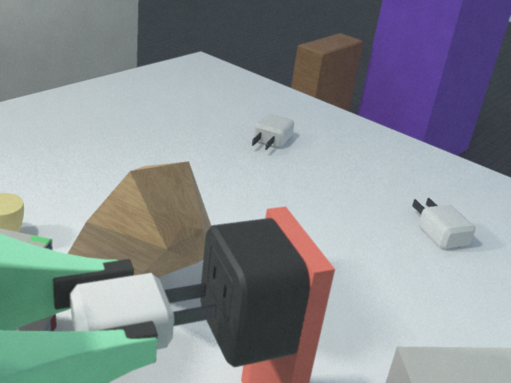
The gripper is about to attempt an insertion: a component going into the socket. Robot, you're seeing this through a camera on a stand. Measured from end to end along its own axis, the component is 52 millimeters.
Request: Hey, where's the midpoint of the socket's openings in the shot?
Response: (219, 283)
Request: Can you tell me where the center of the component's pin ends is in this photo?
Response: (210, 300)
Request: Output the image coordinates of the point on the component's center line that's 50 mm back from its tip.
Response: (82, 323)
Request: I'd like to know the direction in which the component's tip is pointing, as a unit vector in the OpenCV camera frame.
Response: [0.92, -0.11, 0.37]
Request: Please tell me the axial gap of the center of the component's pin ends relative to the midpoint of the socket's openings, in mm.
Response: 7 mm
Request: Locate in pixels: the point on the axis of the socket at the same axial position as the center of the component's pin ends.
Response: (203, 285)
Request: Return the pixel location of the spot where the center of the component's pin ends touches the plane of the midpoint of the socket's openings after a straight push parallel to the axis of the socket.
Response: (227, 297)
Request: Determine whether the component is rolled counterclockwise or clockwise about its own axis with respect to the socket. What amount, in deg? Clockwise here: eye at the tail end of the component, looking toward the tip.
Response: clockwise, 2 deg
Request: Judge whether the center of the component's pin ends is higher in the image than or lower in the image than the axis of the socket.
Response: lower
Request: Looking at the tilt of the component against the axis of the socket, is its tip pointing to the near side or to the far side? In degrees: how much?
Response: near side, 1 deg
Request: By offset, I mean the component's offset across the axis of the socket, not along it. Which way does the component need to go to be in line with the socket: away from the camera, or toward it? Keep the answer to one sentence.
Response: It needs to go away from the camera.
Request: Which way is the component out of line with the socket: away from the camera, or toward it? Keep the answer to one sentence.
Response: It is out of line toward the camera.
